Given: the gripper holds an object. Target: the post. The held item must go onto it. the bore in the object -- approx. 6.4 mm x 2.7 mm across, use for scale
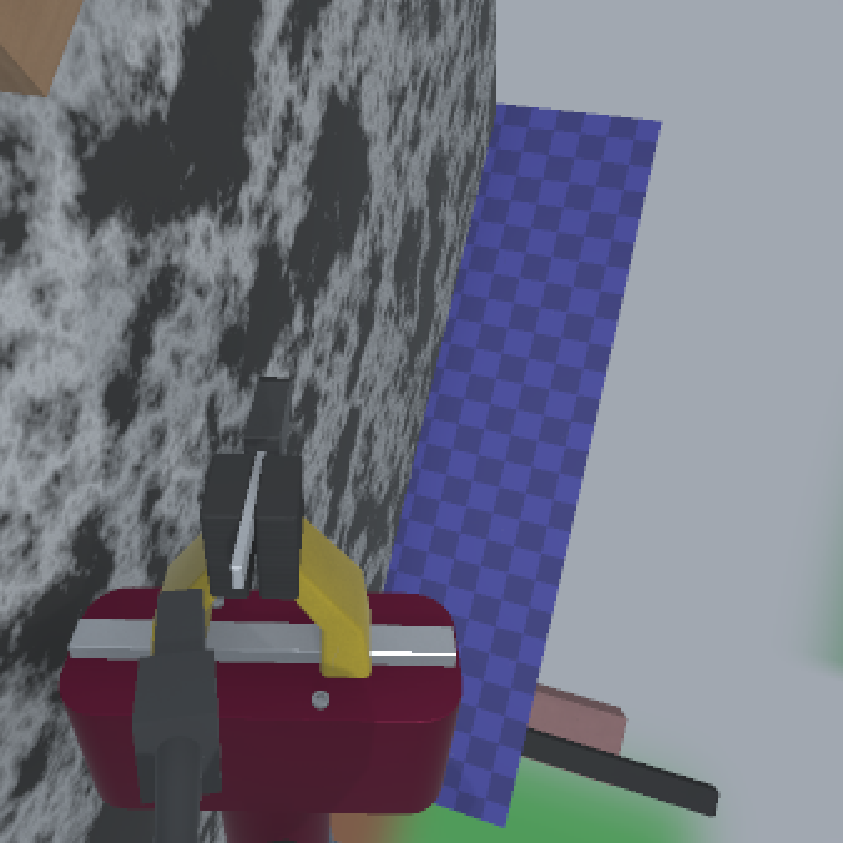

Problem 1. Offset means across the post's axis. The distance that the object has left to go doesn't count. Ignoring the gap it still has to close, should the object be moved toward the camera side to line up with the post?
Yes
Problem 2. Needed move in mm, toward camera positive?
6 mm
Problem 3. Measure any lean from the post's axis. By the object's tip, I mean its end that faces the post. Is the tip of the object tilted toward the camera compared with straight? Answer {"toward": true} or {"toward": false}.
{"toward": false}
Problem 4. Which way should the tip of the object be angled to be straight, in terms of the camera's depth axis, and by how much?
Toward the camera, 11.4°
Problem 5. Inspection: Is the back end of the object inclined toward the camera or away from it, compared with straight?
The back end is inclined 11.4° toward the camera.
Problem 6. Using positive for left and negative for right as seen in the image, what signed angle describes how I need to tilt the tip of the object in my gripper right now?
-8.9°
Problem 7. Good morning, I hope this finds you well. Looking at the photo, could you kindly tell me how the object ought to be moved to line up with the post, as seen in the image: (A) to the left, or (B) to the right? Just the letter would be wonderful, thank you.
B
